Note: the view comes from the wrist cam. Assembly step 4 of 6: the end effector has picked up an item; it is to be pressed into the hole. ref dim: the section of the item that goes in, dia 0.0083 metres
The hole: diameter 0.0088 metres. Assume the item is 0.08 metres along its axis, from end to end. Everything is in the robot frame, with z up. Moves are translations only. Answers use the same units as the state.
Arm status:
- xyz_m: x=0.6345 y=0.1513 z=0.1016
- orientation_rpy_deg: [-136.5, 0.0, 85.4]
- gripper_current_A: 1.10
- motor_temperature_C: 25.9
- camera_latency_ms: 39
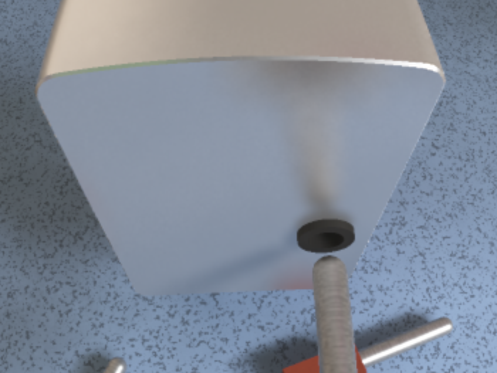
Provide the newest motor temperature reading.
25.9 C

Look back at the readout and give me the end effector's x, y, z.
x=0.6345 y=0.1513 z=0.1016
